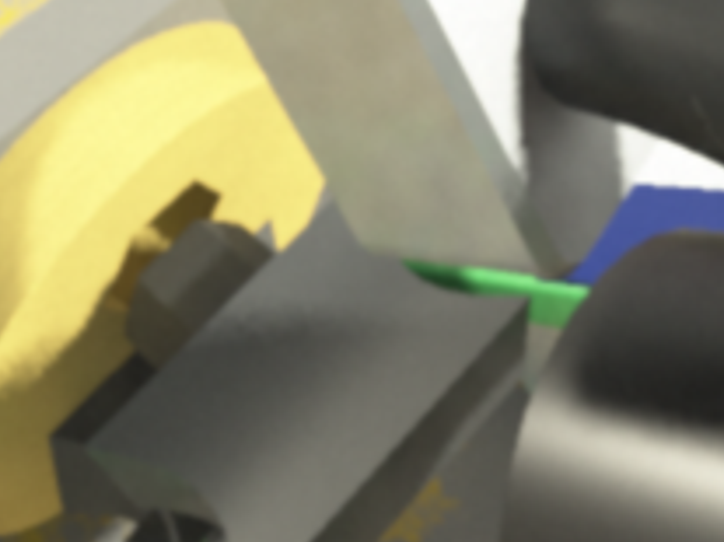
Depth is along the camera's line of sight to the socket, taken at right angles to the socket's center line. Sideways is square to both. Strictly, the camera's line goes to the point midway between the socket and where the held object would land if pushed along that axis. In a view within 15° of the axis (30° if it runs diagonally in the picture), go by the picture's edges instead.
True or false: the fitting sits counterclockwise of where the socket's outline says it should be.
True.
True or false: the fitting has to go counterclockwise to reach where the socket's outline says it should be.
False.
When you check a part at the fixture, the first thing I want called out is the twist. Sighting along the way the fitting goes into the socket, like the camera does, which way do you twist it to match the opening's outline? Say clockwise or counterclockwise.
clockwise
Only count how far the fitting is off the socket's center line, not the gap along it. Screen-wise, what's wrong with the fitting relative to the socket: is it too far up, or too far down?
It's too far down on the screen.
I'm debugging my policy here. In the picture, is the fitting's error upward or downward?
Downward
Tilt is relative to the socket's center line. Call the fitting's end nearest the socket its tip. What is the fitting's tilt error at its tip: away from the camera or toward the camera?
The tip is off by 3° away from the camera.
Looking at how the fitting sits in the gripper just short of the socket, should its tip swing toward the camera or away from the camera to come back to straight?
Its tip should swing 3° toward the camera.
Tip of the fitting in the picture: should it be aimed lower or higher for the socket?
lower
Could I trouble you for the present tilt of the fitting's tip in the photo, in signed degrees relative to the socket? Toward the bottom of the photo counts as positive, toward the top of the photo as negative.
-4°
